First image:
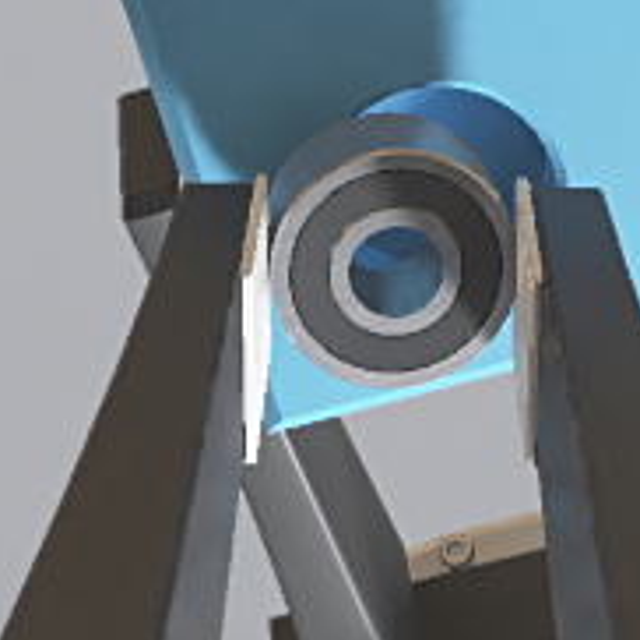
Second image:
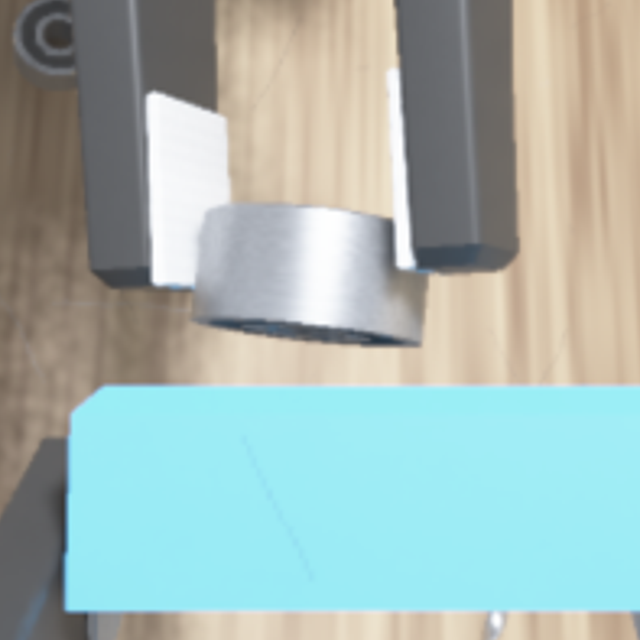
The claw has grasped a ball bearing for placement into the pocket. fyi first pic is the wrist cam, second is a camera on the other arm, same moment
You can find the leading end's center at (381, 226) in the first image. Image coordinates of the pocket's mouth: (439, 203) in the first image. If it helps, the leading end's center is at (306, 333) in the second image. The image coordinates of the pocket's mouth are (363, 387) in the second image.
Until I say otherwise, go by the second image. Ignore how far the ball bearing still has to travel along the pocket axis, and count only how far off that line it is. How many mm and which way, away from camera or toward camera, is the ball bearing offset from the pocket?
2 mm away from the camera.

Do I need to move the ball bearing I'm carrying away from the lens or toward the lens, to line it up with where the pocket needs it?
I need to move it toward the lens.

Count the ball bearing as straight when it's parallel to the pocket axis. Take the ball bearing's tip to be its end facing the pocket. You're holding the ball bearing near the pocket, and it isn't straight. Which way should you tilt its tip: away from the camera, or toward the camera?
away

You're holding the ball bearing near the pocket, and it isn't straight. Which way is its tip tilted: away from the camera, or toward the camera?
toward

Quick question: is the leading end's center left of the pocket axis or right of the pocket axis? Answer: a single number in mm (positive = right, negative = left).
-5

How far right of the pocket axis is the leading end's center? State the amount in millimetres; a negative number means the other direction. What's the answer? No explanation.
-5

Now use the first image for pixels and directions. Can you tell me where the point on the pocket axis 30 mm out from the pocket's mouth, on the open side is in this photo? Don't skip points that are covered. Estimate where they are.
(466, 388)

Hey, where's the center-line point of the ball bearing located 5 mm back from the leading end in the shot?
(389, 249)

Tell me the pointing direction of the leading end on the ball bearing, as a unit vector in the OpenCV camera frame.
[-0.08, -0.17, 0.98]

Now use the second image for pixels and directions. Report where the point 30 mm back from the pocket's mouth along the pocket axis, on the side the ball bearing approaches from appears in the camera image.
(363, 39)

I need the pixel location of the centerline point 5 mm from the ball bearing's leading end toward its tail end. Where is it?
(312, 275)

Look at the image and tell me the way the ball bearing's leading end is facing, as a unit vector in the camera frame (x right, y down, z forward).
[-0.10, 0.98, -0.19]

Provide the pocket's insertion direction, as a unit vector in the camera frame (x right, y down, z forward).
[0.00, 0.99, -0.15]

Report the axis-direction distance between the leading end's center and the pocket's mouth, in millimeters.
5 mm

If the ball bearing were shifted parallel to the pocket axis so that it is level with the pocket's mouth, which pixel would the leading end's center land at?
(306, 387)

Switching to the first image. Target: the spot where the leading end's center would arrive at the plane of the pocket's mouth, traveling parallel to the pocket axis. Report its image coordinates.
(379, 202)
